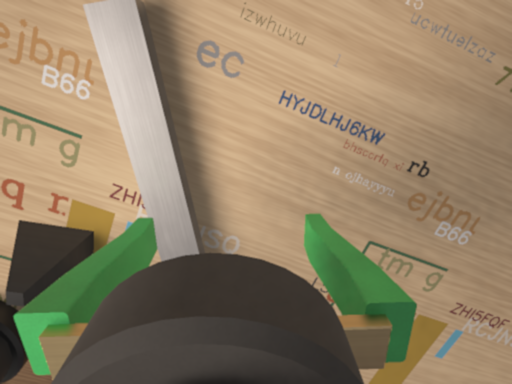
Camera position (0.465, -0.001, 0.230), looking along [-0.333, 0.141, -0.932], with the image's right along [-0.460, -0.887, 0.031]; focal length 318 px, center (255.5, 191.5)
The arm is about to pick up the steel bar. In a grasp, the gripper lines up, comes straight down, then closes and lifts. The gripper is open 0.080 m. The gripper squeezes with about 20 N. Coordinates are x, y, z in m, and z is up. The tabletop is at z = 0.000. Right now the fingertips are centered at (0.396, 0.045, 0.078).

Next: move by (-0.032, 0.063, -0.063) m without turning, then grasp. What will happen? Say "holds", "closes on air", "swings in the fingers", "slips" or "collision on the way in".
swings in the fingers

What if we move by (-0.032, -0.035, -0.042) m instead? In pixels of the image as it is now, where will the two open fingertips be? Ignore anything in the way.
(242, 218) and (359, 216)

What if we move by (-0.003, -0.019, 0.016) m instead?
(182, 238) and (347, 234)
